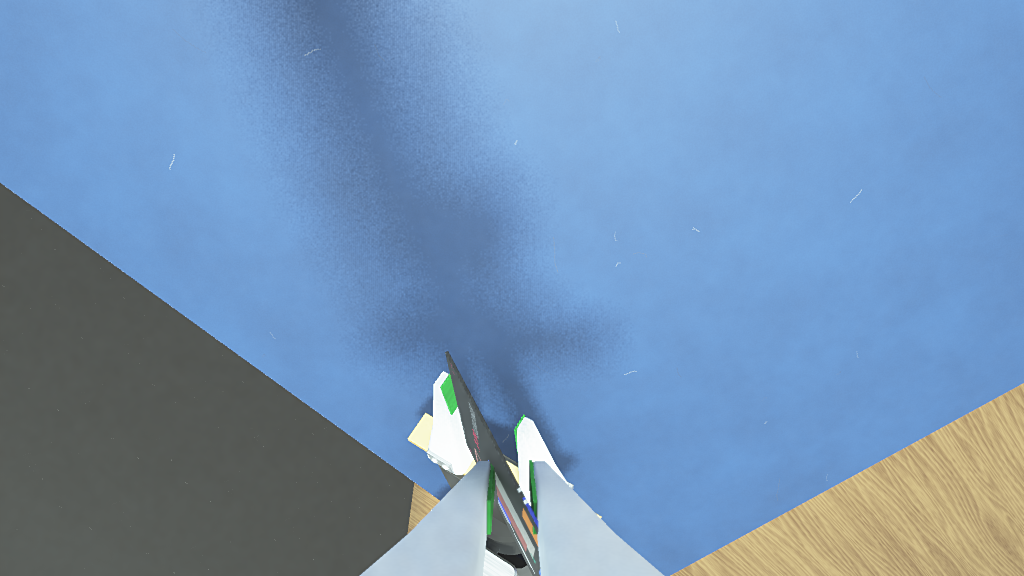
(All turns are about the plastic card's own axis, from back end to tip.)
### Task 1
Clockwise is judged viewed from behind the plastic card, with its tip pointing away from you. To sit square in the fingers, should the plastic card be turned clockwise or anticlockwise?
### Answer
clockwise
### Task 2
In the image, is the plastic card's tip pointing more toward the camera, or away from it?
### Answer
away
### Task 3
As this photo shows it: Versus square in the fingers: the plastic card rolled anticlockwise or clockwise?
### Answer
anticlockwise
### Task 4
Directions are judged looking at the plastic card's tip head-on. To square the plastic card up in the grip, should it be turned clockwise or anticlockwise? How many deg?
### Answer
28° anticlockwise
